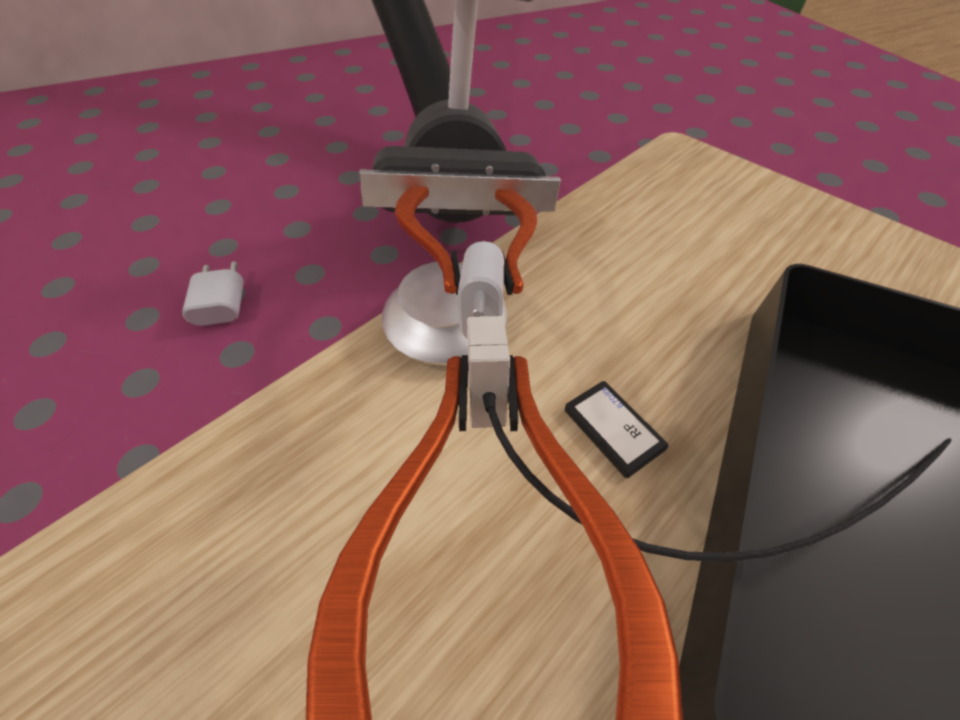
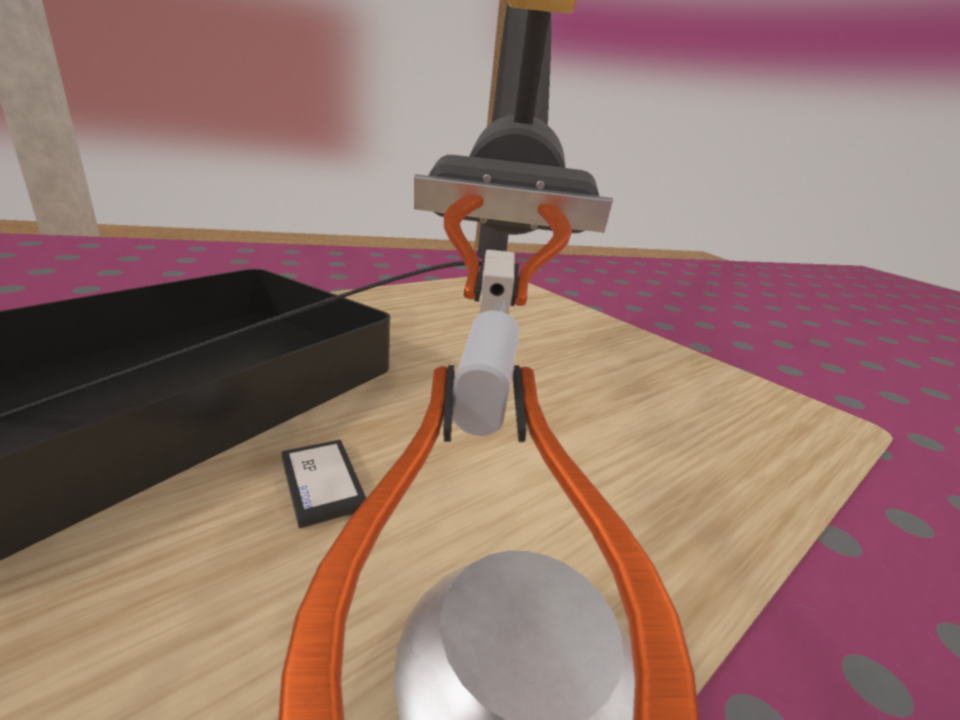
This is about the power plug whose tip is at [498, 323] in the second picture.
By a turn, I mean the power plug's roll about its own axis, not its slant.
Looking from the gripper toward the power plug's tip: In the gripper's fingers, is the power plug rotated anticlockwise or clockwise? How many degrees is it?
clockwise, 5.2°
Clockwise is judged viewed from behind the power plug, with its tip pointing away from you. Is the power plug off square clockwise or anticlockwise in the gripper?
clockwise
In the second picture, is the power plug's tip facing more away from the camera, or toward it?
away
